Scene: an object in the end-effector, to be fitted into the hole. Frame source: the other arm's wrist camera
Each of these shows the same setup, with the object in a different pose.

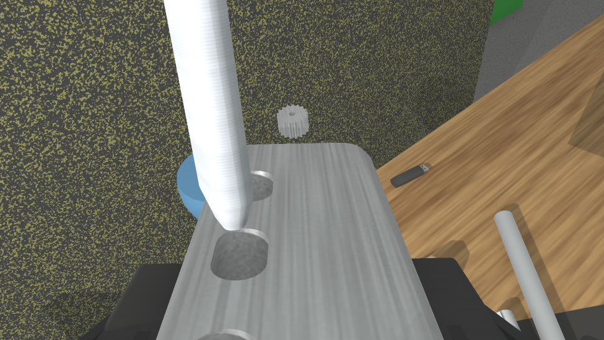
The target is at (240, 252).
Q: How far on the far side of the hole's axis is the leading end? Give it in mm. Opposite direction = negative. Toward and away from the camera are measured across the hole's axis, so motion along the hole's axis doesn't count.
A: -4
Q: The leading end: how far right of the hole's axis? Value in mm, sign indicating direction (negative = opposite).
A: -1
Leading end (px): (230, 219)
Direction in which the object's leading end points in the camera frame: [0.09, 0.90, 0.42]

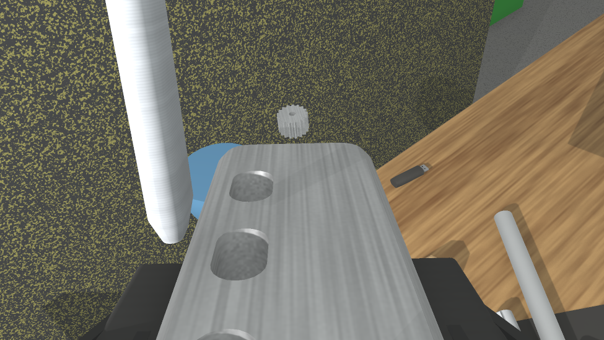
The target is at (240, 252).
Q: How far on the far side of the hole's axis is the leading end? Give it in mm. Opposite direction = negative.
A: 4
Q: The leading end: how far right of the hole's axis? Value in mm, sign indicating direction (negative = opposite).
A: -9
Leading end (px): (175, 232)
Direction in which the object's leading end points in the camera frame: [0.04, 0.91, 0.42]

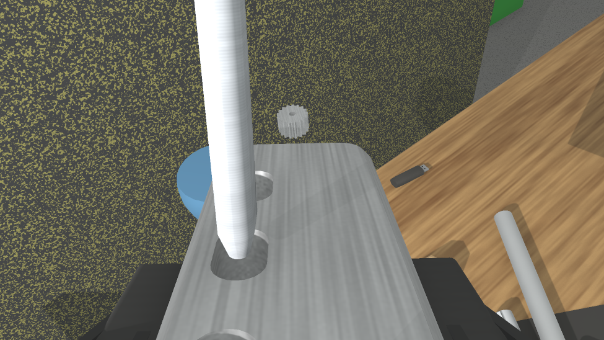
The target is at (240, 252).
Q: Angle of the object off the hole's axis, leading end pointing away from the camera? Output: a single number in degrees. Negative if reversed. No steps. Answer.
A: 0
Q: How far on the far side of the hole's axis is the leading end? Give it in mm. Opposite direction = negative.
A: 0
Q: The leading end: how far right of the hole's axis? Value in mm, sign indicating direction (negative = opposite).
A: 0
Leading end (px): (240, 246)
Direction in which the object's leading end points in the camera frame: [0.02, 0.91, 0.42]

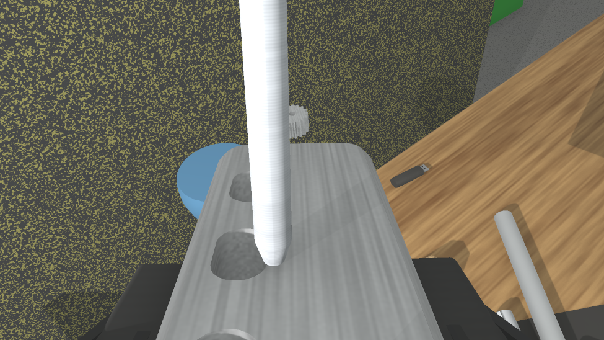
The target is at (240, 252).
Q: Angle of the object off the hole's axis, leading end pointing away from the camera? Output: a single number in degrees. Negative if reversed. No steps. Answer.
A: 2
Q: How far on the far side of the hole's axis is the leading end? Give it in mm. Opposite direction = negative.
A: -1
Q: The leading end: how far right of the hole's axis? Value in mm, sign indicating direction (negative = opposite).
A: 5
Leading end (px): (273, 252)
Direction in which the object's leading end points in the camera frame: [0.02, 0.89, 0.45]

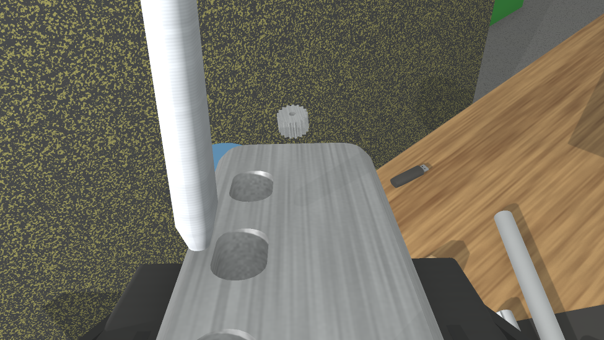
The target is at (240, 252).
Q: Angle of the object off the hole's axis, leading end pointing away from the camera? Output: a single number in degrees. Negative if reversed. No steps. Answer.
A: 1
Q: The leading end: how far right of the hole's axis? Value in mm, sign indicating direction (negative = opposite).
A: -5
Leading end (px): (200, 238)
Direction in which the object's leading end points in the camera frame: [0.03, 0.90, 0.44]

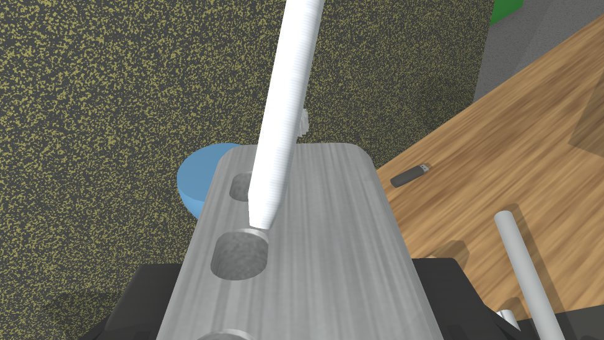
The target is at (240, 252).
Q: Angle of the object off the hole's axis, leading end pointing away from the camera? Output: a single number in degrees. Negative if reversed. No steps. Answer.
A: -22
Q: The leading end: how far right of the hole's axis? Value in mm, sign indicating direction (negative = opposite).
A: 3
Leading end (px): (260, 225)
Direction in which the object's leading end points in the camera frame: [-0.20, 0.98, 0.02]
